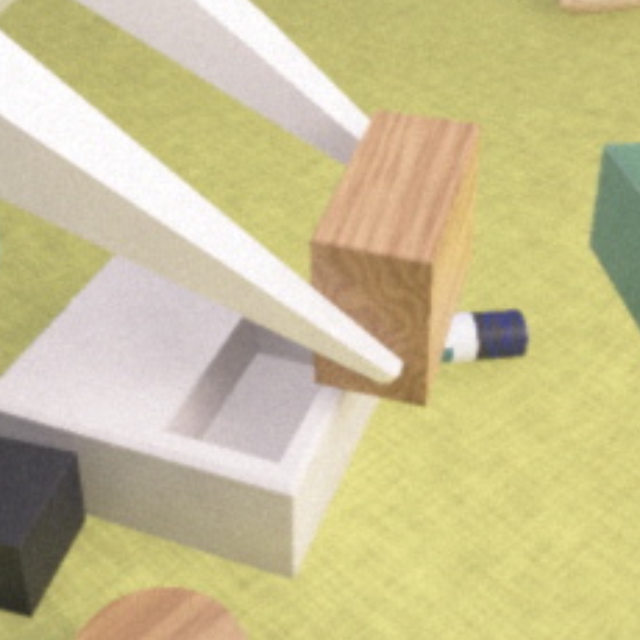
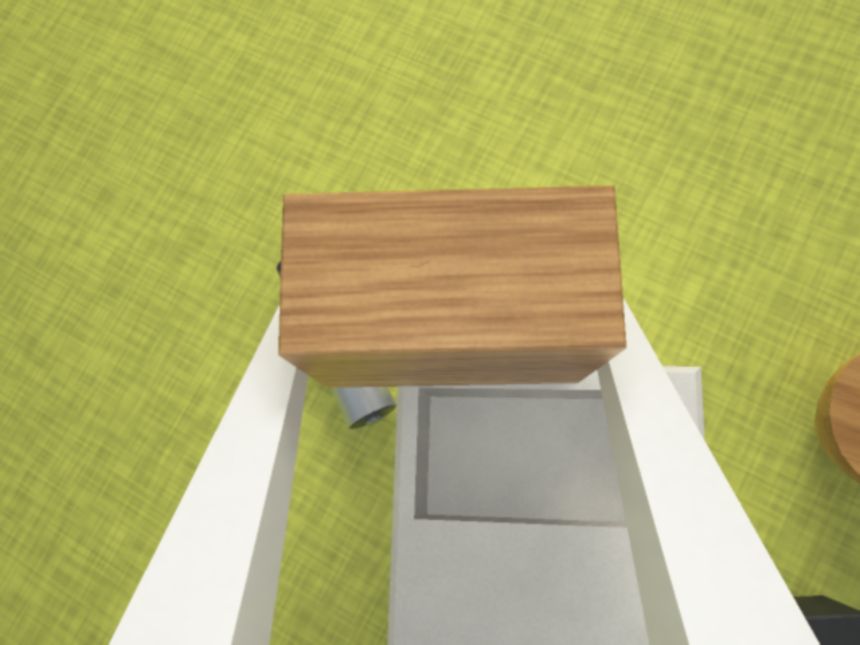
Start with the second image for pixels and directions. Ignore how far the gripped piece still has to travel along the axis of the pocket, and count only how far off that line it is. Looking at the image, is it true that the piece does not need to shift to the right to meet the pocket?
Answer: No

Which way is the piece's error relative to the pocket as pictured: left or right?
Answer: Left

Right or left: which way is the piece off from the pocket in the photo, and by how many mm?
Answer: Left, 19.4 mm

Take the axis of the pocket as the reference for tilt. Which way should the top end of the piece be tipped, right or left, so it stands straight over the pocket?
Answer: It should be tipped left.

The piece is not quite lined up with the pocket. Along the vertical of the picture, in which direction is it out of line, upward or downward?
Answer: Upward

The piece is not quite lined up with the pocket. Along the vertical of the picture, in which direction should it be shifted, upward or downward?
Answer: Downward

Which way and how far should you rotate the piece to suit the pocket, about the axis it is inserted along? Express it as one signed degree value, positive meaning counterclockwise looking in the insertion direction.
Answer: -3°

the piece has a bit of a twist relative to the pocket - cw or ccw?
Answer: ccw
